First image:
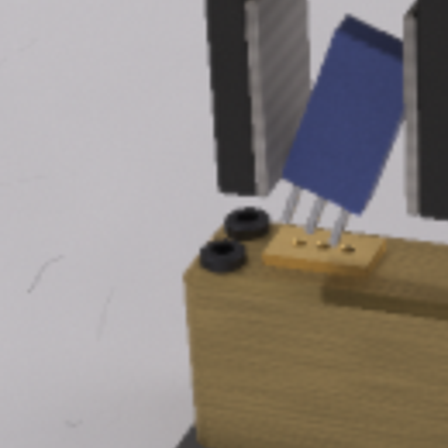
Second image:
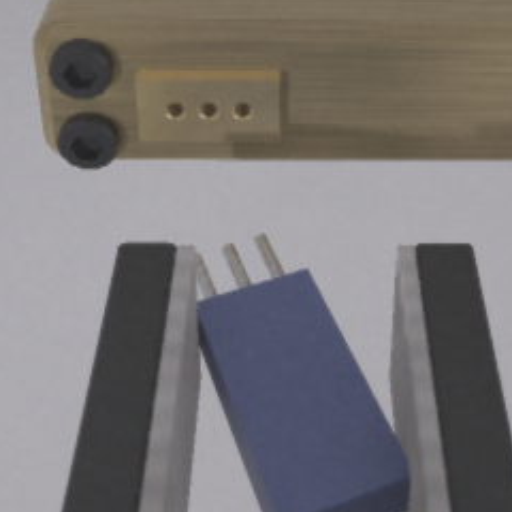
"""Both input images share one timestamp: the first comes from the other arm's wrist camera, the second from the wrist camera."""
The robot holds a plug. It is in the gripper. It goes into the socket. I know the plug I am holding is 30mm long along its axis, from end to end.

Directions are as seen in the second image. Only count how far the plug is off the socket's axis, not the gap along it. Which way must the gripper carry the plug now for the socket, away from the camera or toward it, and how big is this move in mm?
Toward the camera, 11 mm.

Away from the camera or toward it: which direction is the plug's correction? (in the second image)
Toward the camera.

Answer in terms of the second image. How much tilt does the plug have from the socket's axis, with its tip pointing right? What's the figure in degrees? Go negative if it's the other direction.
-22

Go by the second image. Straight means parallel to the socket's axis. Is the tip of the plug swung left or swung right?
It's swung left.

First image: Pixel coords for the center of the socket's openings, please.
(323,246)

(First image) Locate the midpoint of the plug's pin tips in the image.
(309,231)

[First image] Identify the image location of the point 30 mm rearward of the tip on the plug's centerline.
(382,43)

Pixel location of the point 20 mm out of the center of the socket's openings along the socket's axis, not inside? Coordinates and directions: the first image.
(318,110)

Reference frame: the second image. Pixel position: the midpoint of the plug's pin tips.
(228,248)

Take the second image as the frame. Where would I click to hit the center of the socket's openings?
(208,111)

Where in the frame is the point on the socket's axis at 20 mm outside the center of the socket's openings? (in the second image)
(191,250)

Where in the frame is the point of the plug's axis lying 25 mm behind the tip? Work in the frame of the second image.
(323,461)

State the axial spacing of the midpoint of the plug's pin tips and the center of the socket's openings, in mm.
8 mm

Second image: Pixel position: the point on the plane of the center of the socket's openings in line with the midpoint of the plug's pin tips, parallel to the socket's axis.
(232,192)

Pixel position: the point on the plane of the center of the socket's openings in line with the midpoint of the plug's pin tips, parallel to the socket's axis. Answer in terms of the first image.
(311,287)

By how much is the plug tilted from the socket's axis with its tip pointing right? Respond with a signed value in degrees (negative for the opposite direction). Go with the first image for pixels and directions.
-19

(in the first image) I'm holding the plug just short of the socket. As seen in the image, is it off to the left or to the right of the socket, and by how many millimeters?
To the left, 2 mm
